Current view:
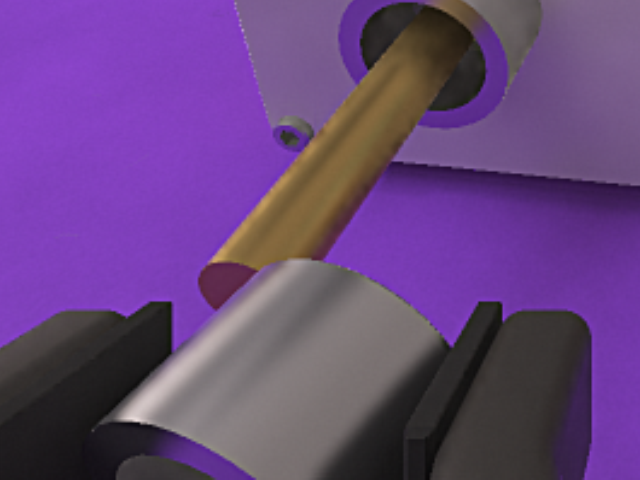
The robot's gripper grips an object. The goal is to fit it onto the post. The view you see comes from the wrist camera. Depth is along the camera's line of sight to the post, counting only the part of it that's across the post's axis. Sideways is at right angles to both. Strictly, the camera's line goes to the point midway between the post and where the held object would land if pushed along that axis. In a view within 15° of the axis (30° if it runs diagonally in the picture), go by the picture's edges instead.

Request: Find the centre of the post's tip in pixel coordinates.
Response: (242, 295)
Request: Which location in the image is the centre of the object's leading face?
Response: (360, 368)
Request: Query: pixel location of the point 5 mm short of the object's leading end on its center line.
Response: (319, 419)
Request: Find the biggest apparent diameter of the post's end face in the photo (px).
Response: 95 px
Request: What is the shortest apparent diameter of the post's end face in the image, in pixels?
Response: 56 px
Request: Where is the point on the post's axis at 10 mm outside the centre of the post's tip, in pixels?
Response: (167, 393)
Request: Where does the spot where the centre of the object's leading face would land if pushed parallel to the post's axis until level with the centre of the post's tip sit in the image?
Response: (391, 312)
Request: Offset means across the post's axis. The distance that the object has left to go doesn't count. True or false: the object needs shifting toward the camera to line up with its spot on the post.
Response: False
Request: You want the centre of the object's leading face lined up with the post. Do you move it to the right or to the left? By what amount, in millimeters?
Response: left, 13 mm
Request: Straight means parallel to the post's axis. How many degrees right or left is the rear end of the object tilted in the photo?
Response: 10° left.
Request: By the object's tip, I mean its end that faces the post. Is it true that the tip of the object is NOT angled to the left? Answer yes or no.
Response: yes
